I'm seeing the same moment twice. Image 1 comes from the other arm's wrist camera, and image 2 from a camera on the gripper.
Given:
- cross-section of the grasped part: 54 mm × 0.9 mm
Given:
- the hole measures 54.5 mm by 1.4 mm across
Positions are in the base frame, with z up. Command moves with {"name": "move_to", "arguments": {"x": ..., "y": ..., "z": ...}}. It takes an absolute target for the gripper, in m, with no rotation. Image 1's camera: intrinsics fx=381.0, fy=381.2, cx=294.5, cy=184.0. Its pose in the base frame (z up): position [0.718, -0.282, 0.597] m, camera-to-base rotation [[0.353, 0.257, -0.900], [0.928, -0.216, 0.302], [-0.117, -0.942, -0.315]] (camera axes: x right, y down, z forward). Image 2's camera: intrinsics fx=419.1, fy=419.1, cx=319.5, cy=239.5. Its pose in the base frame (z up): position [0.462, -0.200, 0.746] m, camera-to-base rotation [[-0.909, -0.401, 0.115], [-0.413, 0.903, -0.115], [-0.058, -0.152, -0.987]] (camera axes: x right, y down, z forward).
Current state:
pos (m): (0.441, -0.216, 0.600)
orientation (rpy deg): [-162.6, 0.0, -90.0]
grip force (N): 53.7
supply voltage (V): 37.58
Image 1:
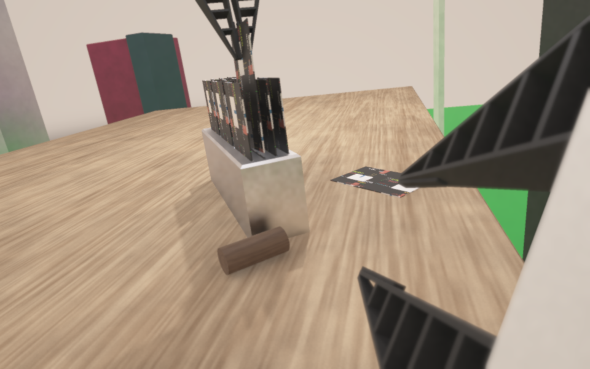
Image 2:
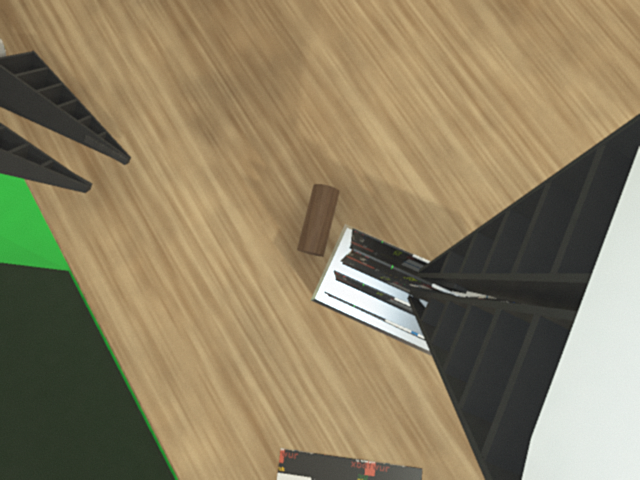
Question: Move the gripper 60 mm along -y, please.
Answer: {"name": "move_to", "arguments": {"x": 0.441, "y": -0.276, "z": 0.600}}
